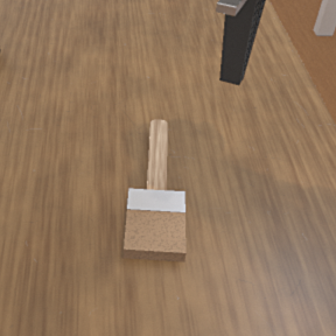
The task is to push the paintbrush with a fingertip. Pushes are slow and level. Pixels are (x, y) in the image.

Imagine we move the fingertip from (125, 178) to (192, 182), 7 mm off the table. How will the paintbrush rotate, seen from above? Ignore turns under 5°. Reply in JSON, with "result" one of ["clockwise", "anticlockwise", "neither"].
{"result": "clockwise"}
